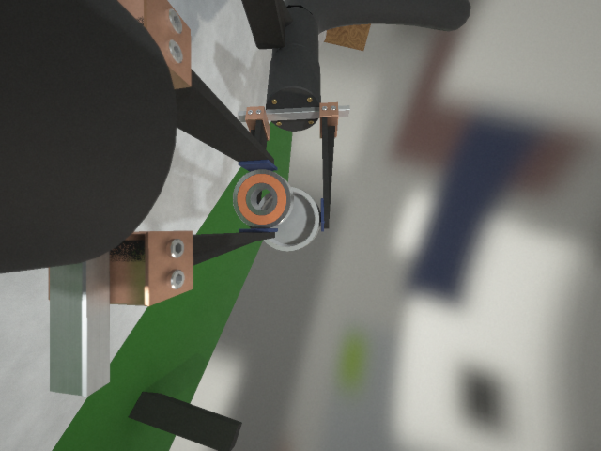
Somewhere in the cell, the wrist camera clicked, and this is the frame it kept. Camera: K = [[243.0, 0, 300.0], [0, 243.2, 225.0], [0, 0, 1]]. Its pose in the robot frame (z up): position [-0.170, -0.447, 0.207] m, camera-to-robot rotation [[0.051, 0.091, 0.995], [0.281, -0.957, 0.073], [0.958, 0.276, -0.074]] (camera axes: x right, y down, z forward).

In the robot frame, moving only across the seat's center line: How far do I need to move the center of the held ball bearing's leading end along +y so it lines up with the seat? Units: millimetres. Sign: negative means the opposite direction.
-9.7
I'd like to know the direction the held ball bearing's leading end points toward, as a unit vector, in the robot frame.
[0.98, 0.18, 0.01]
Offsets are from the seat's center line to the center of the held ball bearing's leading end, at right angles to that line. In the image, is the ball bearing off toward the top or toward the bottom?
Top
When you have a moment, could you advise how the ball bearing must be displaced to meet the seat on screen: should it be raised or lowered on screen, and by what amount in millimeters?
Lowered, 14.4 mm
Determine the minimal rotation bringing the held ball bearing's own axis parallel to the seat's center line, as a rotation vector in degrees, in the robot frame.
[0, 1, -4]
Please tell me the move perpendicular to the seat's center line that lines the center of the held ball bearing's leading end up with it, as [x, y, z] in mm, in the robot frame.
[1.2, -9.7, 18.3]
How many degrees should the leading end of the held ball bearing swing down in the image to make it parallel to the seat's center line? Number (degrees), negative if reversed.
3
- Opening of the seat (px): (286, 219)
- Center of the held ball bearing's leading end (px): (266, 199)
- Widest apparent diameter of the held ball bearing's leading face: 55 px
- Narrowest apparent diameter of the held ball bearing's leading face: 53 px
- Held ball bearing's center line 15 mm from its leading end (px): (261, 199)
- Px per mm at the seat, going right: 1.3
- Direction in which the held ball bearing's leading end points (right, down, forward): [0.11, -0.08, 0.99]
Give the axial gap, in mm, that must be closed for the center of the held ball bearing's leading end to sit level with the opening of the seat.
Hard to tell when looking along the axis: probably 0 to 7 mm. A side view would settle it.
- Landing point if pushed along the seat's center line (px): (267, 200)
